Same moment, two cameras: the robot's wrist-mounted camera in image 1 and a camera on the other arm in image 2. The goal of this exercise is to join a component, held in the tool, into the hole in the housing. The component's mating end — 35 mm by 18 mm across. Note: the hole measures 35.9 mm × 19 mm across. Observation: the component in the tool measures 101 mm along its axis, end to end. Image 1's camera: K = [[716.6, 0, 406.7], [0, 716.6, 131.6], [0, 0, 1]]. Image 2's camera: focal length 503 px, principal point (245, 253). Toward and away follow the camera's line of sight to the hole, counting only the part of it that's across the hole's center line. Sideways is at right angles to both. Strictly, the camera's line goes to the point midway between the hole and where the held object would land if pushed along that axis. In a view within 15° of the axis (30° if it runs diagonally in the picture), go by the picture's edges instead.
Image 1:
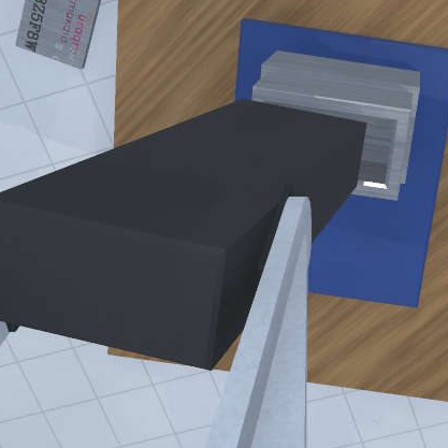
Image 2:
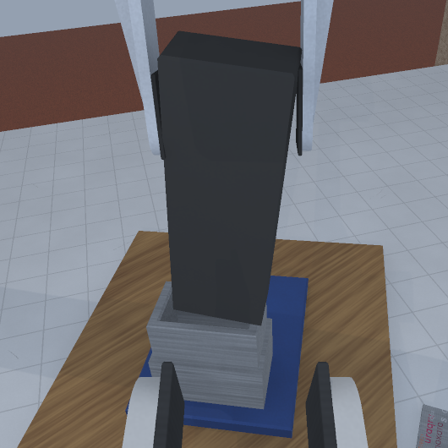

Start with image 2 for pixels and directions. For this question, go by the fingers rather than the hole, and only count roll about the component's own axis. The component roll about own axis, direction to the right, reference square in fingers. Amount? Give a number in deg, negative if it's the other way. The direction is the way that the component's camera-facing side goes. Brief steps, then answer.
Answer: Across its tip, its midline runs from (181, 294) to (262, 309)
Square in the fingers, that would run from (180, 298) to (263, 304)
So it's rolled about 9° to the left
=> -9
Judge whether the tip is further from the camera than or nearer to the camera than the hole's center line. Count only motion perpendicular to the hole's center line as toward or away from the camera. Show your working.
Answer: Image 2: tip at (221, 301), hole at (207, 306)
Image 1: tip at (300, 141), hole at (326, 145)
Let g be the gap along the axis, d the offset away from image 2's camera, and s the offset to the right in image 2
s ≈ 5.9 mm
In image 2 it looks 1.3 mm out along the axis: 0.72 g + 0.69 d - 0.01 s = 1.3
In image 1 it looks -6.9 mm across the axis (right is positive): 0.54 d - 0.84 s = -6.9
Solving: g = 5.3 mm, d = -3.6 mm
=> nearer
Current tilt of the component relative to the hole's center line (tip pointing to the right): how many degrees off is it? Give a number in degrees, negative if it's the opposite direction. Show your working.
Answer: Tip at (221, 301)
50 mm back along its center line: (226, 204)
If it were straight, that would be at (210, 195)
The difference has a component of 14.2 px to the right
At about 2.98 px/mm, that's 14.2 / 2.98 = 4.8 mm
Its rear end leans asin(4.8 / 50) = 6° that way, so its tip points to the left
=> -6
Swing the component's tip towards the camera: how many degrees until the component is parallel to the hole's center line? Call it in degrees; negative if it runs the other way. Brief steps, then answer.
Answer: If it were straight, the component would be seen about 46° from end-on
It's seen about 40° from end-on
Its rear end leans 46 - 40 = 6° nearer to the camera, so its tip points further from the camera
=> 6
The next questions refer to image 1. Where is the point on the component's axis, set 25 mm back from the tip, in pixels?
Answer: (271, 162)
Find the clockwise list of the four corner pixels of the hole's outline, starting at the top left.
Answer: (266, 103), (393, 122), (384, 185), (260, 167)
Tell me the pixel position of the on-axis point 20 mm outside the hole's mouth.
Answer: (316, 168)
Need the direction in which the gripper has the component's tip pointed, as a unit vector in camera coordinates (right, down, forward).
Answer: [0.13, -0.18, 0.97]
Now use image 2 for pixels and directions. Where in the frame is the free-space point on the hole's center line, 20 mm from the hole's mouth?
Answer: (202, 269)
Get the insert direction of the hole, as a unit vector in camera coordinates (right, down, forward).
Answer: [0.05, 0.78, 0.62]
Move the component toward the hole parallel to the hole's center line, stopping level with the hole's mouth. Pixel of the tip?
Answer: (222, 310)
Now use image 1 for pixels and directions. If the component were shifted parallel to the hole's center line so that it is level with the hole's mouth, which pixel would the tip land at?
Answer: (303, 136)
